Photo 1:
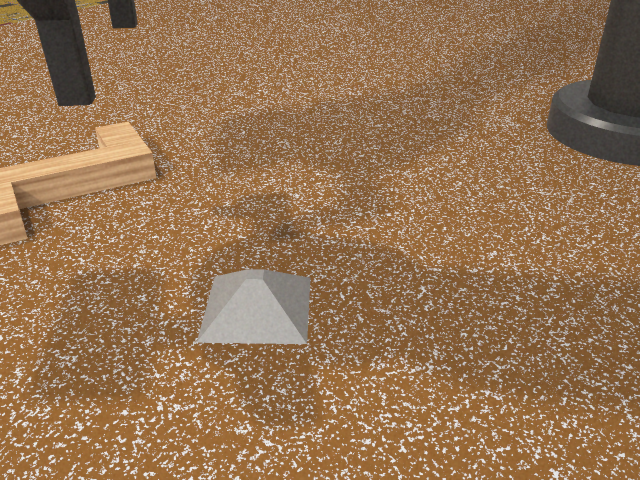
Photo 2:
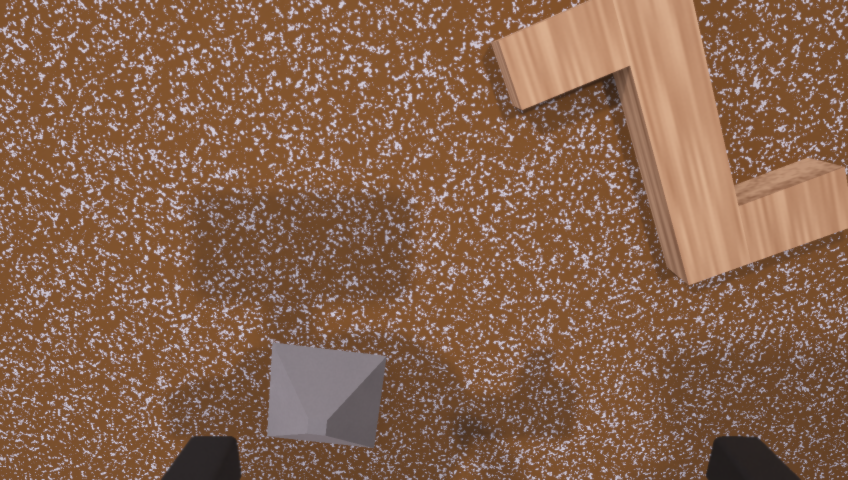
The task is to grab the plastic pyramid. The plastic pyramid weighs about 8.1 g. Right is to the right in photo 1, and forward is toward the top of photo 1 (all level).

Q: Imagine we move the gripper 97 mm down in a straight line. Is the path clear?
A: No
